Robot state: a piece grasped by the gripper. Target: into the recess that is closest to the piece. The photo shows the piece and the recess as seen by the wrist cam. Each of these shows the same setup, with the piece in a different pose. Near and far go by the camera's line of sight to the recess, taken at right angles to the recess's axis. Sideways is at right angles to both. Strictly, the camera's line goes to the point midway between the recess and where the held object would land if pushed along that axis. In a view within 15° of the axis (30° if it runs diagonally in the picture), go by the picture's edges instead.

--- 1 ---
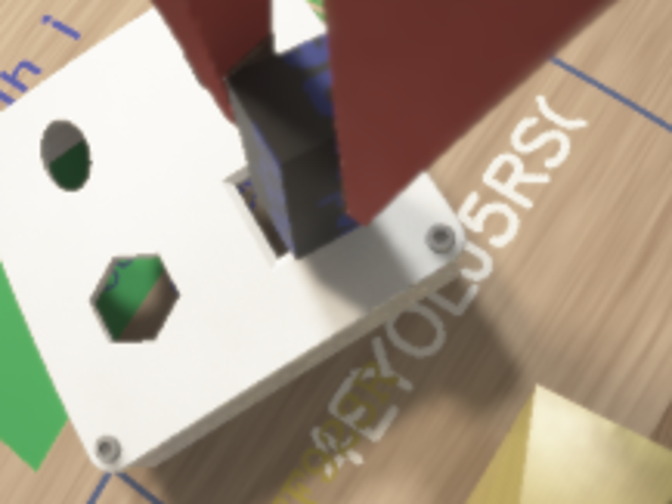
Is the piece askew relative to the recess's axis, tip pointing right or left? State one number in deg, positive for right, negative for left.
-9

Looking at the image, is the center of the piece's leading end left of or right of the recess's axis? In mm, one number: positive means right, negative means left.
+2.7

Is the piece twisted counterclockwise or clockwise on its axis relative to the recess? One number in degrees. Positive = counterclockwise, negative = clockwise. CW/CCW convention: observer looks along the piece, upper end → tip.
0

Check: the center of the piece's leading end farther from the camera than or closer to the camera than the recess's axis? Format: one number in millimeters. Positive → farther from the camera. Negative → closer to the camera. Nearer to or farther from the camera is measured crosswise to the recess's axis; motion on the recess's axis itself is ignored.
-5.9

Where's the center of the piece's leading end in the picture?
(314, 203)

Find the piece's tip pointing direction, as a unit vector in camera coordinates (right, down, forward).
[-0.10, 0.25, 0.96]

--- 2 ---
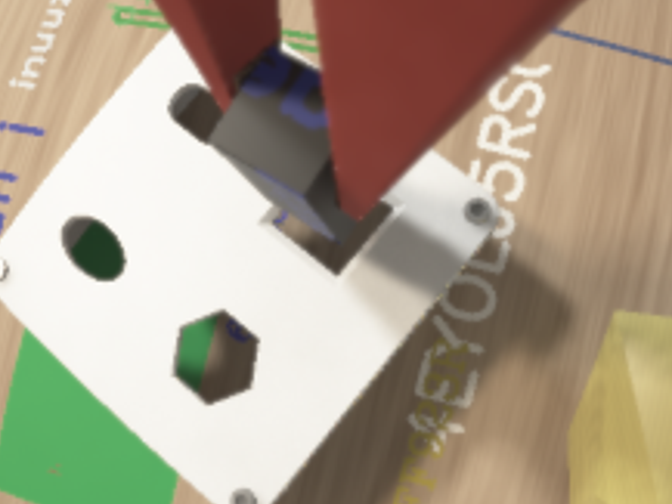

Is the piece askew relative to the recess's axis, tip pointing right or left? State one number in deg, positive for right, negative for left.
+1

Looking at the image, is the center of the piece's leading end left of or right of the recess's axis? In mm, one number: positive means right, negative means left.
+2.7

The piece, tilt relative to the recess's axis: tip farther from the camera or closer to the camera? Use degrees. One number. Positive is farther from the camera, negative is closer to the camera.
+2

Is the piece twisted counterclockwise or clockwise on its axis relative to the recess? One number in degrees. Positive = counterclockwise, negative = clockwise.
+7

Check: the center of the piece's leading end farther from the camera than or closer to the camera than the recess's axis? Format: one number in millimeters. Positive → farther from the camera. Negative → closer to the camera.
+1.2

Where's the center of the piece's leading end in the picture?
(329, 185)

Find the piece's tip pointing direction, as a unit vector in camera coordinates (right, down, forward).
[0.03, 0.06, 1.00]

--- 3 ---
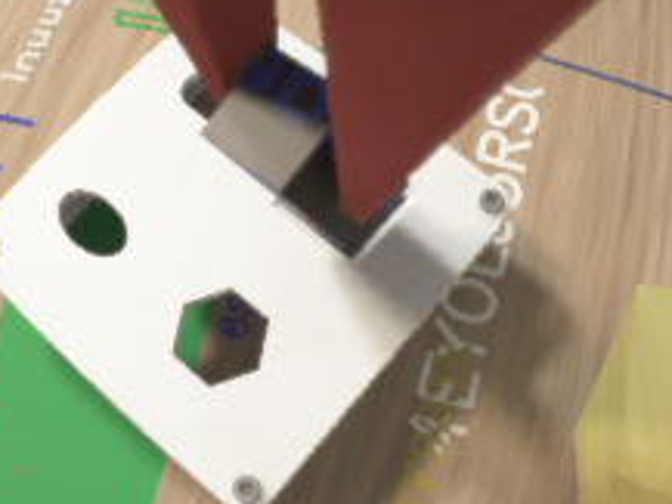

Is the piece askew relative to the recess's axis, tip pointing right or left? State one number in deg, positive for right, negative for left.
+16

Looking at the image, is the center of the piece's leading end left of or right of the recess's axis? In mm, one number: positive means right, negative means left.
+0.5

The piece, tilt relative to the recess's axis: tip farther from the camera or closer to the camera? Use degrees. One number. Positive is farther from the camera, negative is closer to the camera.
+6

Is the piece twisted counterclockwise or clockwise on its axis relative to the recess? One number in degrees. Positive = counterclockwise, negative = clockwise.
0

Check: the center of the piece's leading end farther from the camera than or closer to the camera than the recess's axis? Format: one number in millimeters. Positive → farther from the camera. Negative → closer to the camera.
-5.6

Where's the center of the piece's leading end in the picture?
(348, 195)

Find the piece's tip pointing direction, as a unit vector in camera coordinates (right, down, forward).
[0.18, 0.13, 0.98]

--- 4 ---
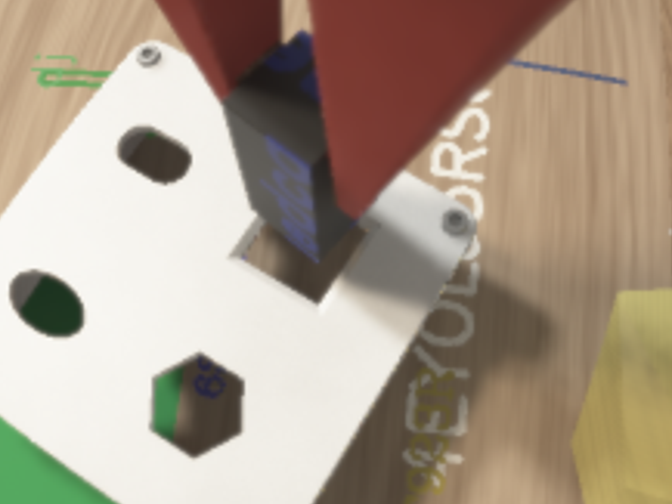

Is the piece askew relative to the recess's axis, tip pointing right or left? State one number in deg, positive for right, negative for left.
0

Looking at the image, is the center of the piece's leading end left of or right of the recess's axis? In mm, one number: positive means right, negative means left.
+3.1

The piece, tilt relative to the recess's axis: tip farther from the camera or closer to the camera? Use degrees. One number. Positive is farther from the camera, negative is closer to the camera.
0

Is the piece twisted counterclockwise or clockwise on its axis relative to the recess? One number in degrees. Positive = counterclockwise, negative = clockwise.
-8

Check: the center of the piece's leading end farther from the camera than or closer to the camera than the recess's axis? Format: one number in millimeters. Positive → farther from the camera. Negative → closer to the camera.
+4.5

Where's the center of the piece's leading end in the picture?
(314, 203)

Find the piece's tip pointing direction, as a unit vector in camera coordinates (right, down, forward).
[-0.10, 0.25, 0.96]

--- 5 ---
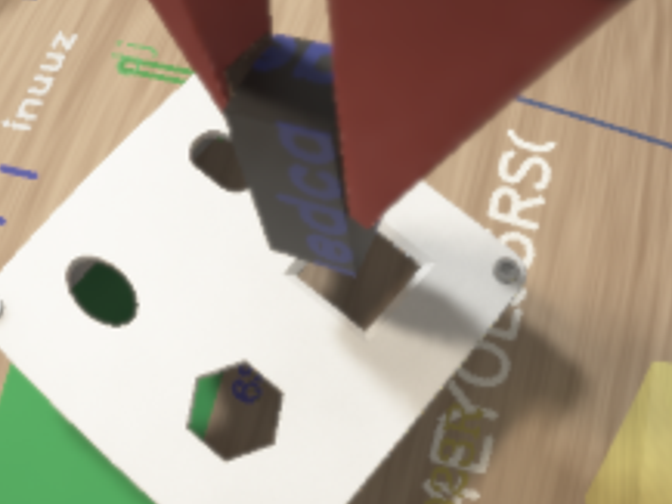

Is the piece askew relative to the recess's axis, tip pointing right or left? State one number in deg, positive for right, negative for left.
+6

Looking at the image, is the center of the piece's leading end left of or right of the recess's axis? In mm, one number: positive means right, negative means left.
-6.3

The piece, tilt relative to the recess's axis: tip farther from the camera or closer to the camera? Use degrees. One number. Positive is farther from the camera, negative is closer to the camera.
-11

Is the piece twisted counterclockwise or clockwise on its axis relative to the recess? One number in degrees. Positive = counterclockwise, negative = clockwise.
+18

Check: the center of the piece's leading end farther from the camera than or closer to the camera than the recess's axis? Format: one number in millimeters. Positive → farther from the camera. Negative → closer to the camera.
+3.2

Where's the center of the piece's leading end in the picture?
(330, 226)

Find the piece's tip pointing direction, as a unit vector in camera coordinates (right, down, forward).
[0.01, 0.43, 0.90]

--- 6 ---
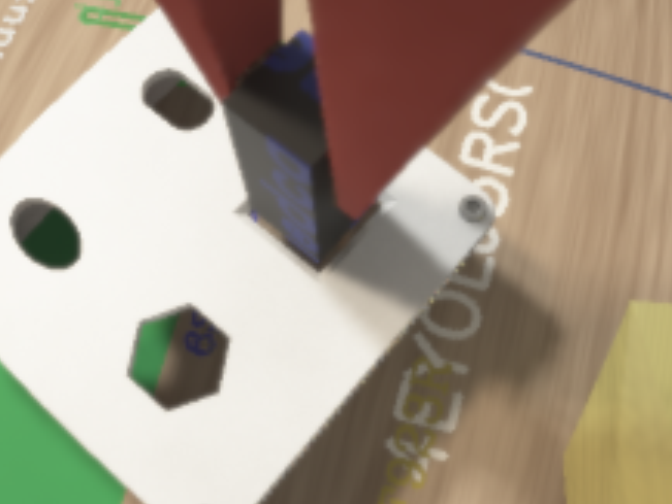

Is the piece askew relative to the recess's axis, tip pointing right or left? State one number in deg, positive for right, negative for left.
0

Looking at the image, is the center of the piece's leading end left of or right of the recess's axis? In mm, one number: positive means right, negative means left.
0.0

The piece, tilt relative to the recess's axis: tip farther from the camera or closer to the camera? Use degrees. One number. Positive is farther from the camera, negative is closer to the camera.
0

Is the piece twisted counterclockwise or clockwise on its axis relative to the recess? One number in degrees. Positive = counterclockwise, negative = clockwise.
0

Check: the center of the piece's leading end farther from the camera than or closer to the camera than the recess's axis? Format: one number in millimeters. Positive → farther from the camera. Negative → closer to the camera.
0.0

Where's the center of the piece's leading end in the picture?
(314, 203)

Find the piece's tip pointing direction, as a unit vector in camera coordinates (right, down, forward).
[-0.10, 0.25, 0.96]

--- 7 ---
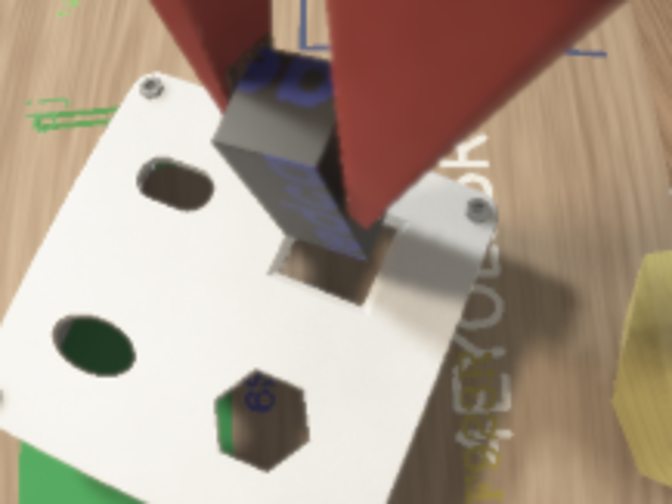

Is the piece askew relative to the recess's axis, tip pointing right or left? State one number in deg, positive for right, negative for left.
+12

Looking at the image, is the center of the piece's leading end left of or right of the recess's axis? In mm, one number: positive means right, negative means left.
+1.2

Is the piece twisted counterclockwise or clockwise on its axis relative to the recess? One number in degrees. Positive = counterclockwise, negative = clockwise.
+1

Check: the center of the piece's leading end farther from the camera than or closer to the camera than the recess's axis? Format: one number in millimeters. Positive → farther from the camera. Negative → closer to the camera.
+3.4

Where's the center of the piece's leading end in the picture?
(342, 206)

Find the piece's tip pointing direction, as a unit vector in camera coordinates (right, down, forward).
[0.11, 0.23, 0.97]

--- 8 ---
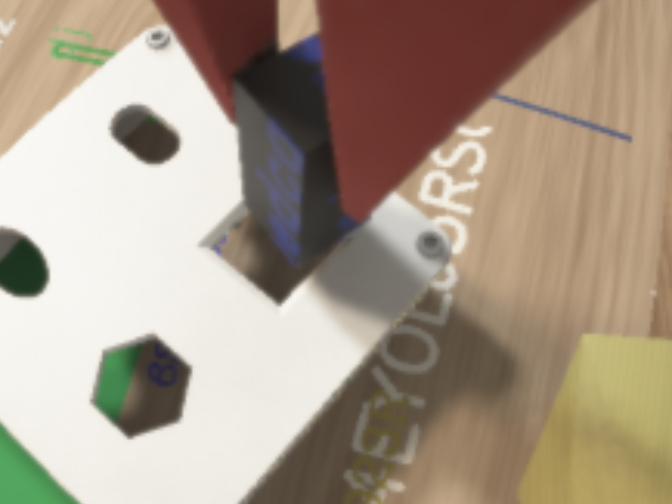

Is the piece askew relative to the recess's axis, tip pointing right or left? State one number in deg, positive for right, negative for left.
-2

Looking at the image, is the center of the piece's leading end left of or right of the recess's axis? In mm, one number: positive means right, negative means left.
+6.8

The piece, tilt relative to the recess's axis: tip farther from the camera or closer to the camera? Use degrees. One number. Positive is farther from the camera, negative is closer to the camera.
-1

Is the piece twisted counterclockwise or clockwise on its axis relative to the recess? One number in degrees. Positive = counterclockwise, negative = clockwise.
-11

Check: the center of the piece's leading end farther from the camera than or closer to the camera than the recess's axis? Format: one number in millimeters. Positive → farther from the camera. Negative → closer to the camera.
+2.7

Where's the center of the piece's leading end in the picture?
(306, 211)

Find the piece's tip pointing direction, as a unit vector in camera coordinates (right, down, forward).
[-0.17, 0.32, 0.93]
